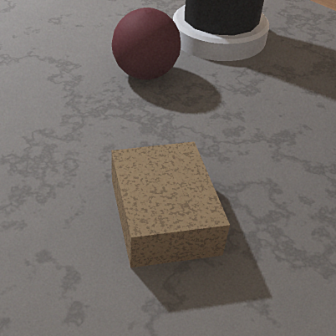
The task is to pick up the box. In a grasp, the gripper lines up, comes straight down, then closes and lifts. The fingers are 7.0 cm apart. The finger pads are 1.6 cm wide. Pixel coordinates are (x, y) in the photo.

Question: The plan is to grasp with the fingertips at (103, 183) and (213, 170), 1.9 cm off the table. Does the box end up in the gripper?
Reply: Yes.
